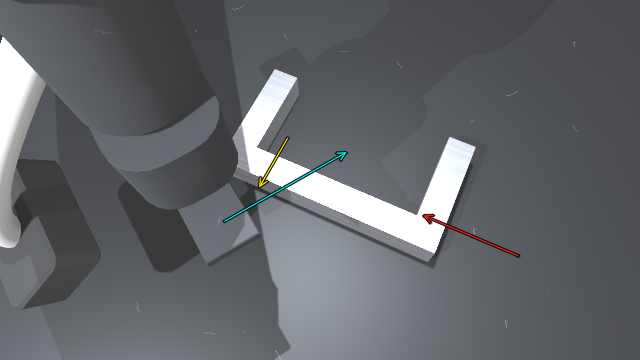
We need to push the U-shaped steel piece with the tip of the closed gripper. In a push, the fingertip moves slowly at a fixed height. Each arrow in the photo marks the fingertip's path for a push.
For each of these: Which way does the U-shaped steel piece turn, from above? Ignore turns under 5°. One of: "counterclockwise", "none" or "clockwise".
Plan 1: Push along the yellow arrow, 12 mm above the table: counterclockwise
